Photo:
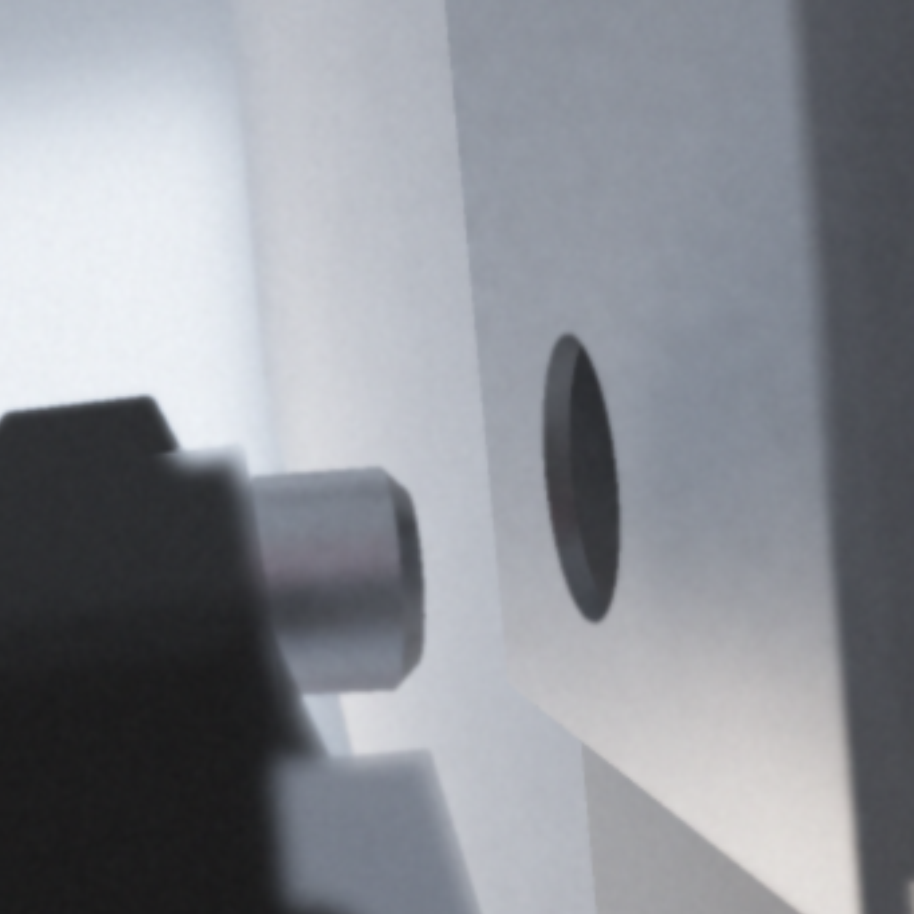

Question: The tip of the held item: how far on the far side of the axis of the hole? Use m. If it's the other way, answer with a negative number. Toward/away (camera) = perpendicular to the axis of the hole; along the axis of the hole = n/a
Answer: 0.002
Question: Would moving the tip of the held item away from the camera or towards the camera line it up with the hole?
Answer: towards
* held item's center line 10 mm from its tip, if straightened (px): (287, 589)
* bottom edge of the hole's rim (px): (593, 623)
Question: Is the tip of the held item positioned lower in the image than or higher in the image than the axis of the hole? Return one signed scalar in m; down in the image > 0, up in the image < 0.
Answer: 0.006
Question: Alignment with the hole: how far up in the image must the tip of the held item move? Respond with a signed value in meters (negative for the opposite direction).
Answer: 0.006
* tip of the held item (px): (411, 576)
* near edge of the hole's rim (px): (617, 470)
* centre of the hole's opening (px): (577, 479)
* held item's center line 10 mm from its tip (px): (287, 584)
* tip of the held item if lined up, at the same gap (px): (405, 497)
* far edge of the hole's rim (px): (545, 486)
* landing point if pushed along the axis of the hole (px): (580, 559)
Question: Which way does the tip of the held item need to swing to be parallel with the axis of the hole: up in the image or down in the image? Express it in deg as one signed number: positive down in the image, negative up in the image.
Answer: -2
